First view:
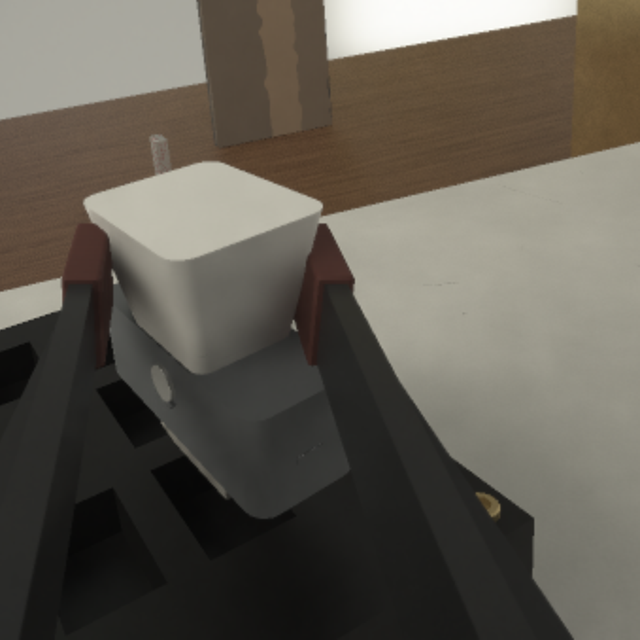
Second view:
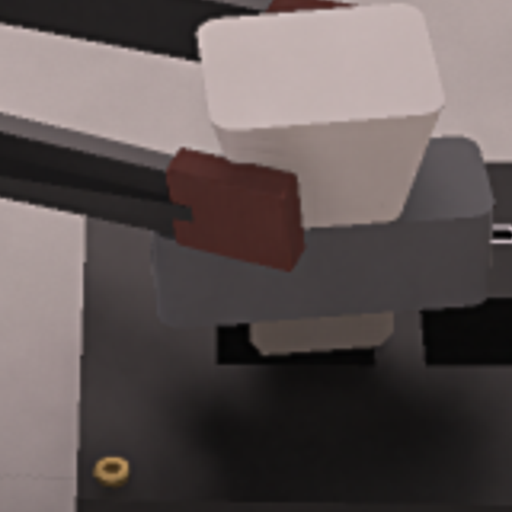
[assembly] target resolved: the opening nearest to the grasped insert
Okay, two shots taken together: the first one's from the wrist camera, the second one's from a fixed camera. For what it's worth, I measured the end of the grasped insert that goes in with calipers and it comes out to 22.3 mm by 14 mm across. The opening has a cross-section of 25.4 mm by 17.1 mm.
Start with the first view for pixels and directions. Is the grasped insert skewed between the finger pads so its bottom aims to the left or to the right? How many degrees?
7° right
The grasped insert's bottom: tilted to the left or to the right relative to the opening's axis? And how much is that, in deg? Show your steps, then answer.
Bottom at (224,455)
50 mm back along its center line: (197,212)
If it were straight, that would be at (190,208)
The difference has a component of 6.0 px to the right
At about 6.03 px/mm, that's 6.0 / 6.03 = 1.0 mm
Its tail end leans asin(1.0 / 50) = 1° that way, so its bottom points to the left
Final answer: 1° left
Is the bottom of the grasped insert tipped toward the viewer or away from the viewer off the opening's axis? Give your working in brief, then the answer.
If it were straight, the grasped insert would be seen about 51° from end-on
It's seen about 48° from end-on
Its tail end leans 51 - 48 = 3° toward the viewer, so its bottom points away from the viewer
Final answer: away
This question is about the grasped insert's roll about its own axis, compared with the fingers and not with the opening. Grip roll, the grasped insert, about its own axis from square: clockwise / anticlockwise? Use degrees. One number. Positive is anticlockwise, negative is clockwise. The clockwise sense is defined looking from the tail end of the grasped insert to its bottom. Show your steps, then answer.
Across its bottom, its midline runs from (198,469) to (249,442)
Square in the fingers, that would run from (194,458) to (255,452)
So it's rolled about 30° anticlockwise
Final answer: 30
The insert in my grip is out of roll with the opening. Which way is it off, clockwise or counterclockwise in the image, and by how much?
Counterclockwise, by 5°.
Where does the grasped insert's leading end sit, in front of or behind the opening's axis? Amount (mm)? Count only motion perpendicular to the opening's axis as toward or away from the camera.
4.6 mm behind
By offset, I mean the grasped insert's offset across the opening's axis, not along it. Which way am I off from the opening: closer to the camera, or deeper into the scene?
Deeper into the scene.
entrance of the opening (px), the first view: (218,492)
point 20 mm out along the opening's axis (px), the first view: (205,400)
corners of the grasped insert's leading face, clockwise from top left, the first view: (174,441), (222,417), (279,470), (226,500)
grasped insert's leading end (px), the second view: (317,326)
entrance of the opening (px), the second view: (293,330)
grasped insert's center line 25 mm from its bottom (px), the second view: (317,205)
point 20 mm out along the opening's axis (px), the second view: (299,234)
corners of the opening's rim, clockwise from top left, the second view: (214,295), (370,296), (375,365), (216,364)
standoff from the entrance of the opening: 4.0 mm
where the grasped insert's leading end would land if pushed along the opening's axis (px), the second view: (316,345)
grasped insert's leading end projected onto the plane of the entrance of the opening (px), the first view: (227,472)
